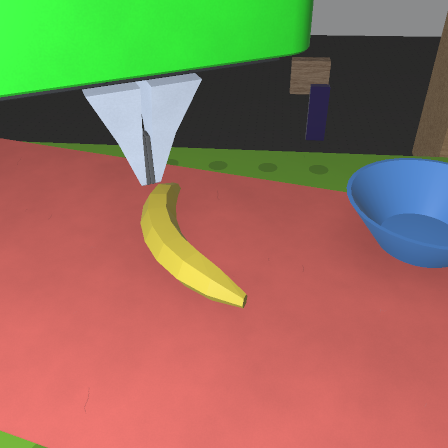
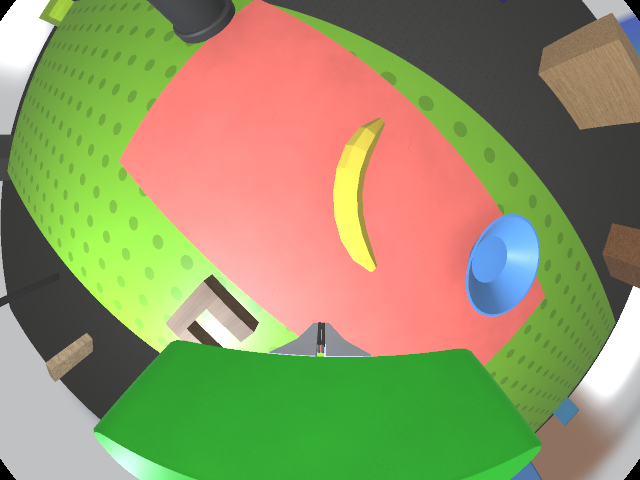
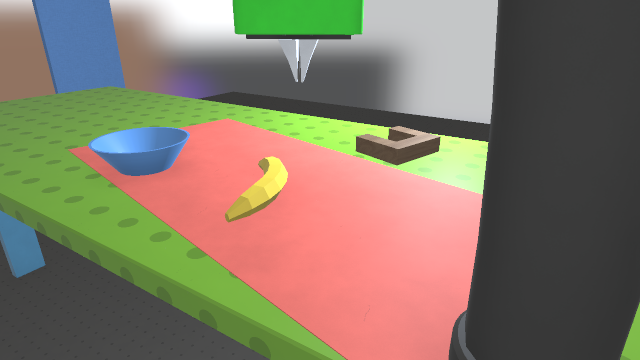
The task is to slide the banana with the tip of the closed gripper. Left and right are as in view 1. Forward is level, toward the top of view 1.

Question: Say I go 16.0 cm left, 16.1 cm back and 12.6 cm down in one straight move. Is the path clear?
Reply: No.
